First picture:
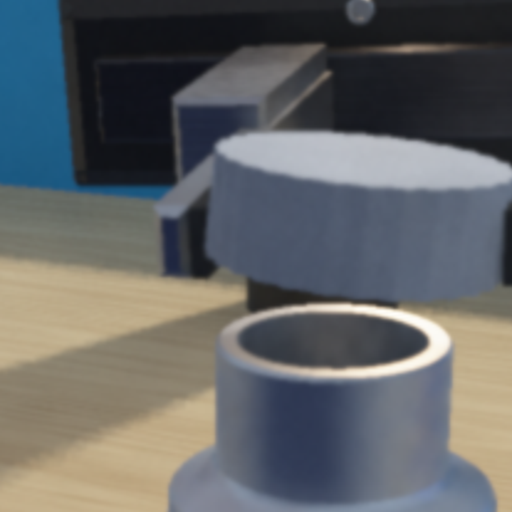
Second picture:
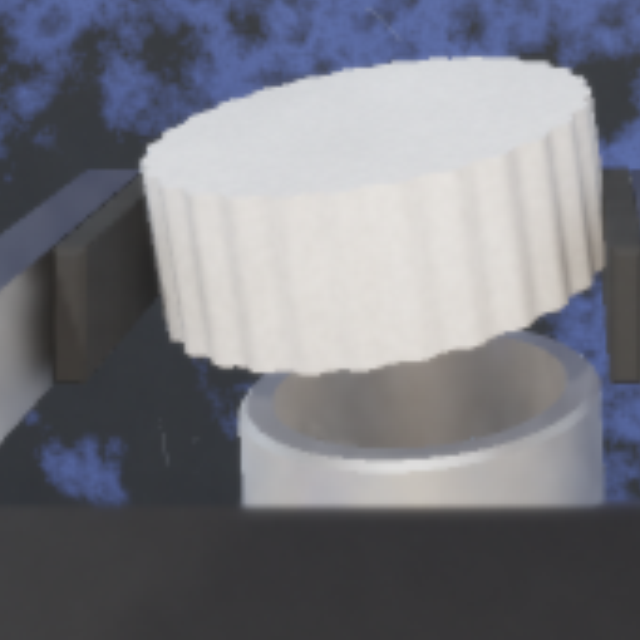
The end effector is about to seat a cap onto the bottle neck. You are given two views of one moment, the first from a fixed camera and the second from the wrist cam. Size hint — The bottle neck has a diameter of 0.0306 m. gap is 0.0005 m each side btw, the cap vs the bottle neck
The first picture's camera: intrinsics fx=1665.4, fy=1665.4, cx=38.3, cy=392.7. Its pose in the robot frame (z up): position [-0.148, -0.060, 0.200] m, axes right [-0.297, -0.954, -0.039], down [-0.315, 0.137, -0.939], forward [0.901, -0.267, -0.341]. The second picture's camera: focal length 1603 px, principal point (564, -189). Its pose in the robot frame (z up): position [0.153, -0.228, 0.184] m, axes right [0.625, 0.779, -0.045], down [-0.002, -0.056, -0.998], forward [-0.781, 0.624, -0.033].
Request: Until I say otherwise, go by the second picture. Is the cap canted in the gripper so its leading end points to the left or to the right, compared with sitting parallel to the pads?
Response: right
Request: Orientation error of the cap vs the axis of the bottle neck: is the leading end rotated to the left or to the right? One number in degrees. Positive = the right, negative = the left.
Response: +5.1
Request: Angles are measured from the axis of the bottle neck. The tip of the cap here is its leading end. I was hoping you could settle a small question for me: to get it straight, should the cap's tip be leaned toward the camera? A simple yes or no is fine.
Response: Yes
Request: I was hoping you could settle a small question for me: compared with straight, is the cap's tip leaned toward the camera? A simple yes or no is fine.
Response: No
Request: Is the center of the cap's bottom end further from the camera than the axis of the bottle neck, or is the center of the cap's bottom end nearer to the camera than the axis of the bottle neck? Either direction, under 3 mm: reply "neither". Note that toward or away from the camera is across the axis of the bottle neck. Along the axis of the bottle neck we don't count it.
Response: neither
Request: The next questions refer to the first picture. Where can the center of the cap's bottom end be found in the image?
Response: (351, 262)
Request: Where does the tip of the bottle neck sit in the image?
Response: (333, 338)
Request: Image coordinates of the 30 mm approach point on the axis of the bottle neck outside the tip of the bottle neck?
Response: (338, 108)
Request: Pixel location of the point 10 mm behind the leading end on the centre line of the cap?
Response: (360, 185)
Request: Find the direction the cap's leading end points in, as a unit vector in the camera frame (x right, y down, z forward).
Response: [-0.06, 0.95, 0.32]
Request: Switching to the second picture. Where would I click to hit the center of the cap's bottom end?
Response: (391, 272)
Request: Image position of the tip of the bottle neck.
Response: (421, 385)
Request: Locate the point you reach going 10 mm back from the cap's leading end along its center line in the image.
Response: (374, 158)
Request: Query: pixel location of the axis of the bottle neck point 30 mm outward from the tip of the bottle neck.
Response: (404, 35)
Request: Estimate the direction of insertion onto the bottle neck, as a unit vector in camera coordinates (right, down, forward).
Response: [0.04, 1.00, 0.03]
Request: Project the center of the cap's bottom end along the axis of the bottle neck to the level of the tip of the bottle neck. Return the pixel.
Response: (397, 390)
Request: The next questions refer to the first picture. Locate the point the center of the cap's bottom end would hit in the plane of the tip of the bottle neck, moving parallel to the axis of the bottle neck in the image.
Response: (349, 337)
